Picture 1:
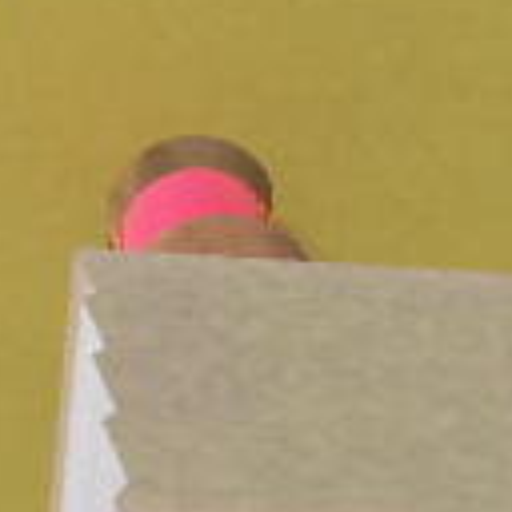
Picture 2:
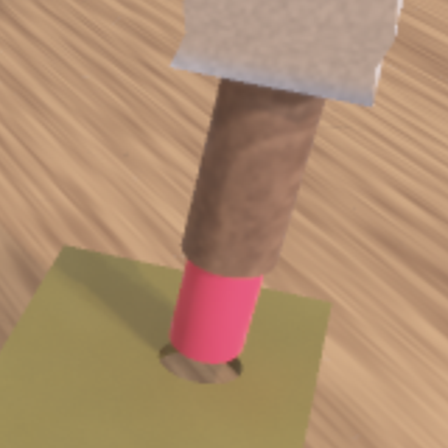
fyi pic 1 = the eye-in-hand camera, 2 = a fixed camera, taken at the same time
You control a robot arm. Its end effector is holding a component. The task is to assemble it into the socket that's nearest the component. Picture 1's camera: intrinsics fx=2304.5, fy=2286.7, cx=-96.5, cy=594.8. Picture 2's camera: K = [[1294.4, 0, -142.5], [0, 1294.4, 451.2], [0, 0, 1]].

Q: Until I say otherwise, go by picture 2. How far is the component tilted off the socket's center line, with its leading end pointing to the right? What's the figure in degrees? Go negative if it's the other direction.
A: -1
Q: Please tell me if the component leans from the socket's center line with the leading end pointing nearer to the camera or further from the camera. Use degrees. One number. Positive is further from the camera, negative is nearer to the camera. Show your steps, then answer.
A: Leading end at (205, 342)
50 mm back along its center line: (292, 13)
If it were straight, that would be at (286, 0)
The difference has a component of 10.3 px nearer to the camera
At about 2.3 px/mm, that's 10.3 / 2.3 = 4.5 mm
Its rear end leans asin(4.5 / 50) = 5° that way, so its leading end points further from the camera
Final answer: 5
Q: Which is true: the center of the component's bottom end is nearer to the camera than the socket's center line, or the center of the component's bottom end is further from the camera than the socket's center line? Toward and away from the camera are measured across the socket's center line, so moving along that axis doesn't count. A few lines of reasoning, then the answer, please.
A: Picture 2: leading end at (205, 342), socket at (200, 361)
Picture 1: leading end at (194, 240), socket at (190, 217)
Let g be the gap along the axis, d the offset away from picture 2's camera, and s the offset to the right in picture 2
s ≈ 0.0 mm
In picture 2 it looks 2.9 mm out along the axis: 0.87 g + 0.5 d = 2.9
In picture 1 it looks 1.7 mm out along the axis: 0.39 g + 0.87 d - 0.3 s = 1.7
Solving: g = 3.0 mm, d = 0.6 mm
Final answer: Further
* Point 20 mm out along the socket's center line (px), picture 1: (224, 332)
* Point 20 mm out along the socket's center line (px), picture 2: (229, 240)
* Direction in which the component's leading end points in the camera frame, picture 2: [-0.04, 0.75, 0.66]
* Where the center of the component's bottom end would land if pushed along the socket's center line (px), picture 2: (200, 359)
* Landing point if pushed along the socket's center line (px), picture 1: (189, 225)
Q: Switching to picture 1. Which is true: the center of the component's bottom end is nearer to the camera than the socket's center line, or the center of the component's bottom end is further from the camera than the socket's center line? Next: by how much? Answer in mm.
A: Further, 0.6 mm
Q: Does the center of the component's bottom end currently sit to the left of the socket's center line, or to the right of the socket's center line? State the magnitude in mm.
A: Left, 0.2 mm
